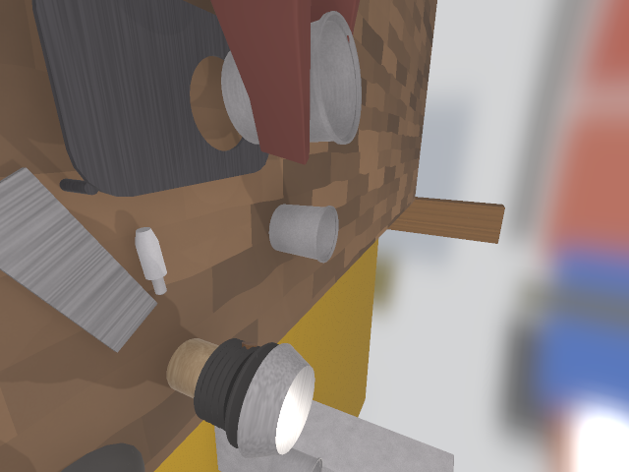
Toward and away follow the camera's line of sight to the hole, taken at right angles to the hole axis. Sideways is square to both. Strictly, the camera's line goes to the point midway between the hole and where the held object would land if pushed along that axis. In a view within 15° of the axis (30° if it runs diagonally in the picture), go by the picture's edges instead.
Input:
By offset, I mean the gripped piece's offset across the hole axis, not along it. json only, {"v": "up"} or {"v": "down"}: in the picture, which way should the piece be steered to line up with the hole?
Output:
{"v": "down"}

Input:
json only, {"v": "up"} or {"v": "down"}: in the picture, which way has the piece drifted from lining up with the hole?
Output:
{"v": "up"}

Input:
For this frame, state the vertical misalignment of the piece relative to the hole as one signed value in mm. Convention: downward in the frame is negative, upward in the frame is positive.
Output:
+3.3 mm

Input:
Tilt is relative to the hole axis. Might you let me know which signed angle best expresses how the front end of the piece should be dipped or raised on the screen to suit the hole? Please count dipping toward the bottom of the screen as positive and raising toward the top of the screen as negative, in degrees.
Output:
-5.2°

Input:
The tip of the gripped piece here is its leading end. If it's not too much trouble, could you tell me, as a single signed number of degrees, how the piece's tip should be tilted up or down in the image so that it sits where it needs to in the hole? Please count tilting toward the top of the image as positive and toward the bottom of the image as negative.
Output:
+5.2°

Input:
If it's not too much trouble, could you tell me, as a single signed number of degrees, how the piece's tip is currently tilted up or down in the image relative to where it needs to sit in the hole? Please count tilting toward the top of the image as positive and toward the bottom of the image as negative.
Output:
-5.2°

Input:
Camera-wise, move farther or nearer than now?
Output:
Farther

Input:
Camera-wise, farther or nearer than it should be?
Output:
Nearer
